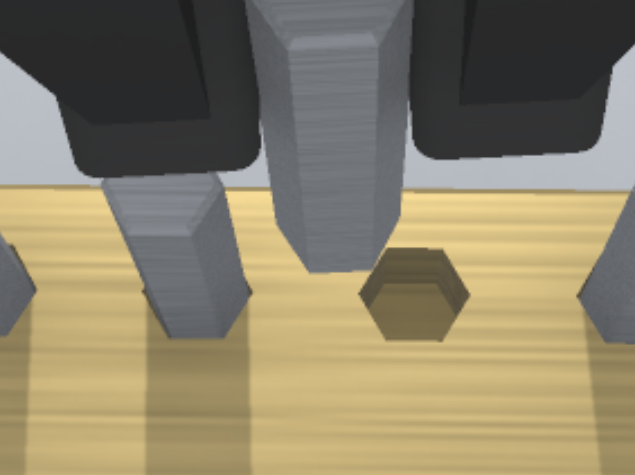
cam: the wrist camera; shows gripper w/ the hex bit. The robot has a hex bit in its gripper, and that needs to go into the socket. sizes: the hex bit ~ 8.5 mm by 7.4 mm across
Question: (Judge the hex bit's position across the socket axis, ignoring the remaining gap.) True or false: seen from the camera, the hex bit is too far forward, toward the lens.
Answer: True
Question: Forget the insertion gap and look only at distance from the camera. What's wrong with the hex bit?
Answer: Too close to the camera.
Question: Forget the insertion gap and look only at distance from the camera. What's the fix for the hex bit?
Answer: Move it away from the camera.
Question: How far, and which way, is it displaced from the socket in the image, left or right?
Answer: 6.0 mm left
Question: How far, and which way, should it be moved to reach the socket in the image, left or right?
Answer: 6.0 mm right
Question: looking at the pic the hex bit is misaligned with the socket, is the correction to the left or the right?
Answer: to the right
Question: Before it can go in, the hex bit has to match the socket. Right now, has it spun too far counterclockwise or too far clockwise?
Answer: counterclockwise
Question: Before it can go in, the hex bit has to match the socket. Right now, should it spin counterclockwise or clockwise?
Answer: clockwise
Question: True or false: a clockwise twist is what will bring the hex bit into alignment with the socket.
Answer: True
